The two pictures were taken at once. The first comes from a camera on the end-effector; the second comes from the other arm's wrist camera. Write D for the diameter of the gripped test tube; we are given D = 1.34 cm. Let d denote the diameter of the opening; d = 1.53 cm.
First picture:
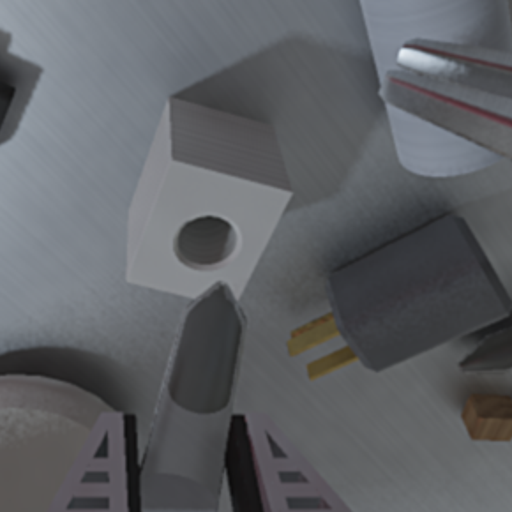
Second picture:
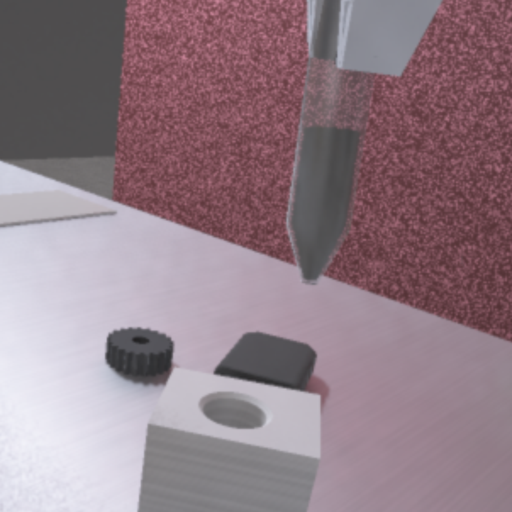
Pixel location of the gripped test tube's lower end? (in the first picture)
(221, 287)
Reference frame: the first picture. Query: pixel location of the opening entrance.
(207, 243)
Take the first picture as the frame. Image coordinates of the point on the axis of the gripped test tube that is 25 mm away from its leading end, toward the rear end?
(204, 367)
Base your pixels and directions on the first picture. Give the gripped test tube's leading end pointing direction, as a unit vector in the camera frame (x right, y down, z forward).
[0.26, -0.61, 0.75]
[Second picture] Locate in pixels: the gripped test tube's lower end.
(309, 283)
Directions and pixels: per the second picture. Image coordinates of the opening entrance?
(235, 409)
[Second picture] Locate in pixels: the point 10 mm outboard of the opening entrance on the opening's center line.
(242, 371)
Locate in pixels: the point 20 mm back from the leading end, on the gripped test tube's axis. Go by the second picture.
(323, 188)
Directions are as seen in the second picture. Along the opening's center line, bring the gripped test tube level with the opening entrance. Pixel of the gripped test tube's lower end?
(281, 412)
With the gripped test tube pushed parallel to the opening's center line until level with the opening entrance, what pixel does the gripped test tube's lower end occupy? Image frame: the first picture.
(211, 205)
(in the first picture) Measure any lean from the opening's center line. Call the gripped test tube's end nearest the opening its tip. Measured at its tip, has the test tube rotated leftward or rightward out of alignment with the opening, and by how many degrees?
Rightward, 12°
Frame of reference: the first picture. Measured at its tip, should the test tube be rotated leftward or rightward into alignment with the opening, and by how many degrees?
Leftward, 12°
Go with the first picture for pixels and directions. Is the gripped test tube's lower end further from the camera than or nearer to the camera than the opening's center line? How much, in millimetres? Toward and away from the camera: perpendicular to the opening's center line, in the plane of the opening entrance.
11.0 mm nearer
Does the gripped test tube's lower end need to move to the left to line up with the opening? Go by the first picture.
Yes
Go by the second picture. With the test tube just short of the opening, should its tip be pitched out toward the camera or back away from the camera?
Back away from the camera
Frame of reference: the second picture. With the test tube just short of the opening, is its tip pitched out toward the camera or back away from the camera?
Out toward the camera
